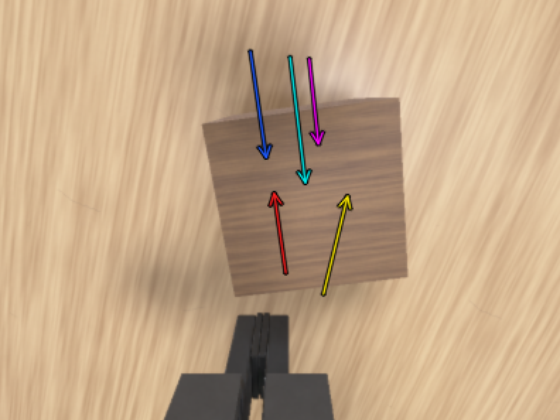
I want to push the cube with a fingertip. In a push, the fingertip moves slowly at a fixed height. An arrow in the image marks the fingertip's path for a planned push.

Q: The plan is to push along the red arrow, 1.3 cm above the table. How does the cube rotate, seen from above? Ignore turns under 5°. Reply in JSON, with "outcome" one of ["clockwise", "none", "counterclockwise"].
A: {"outcome": "clockwise"}
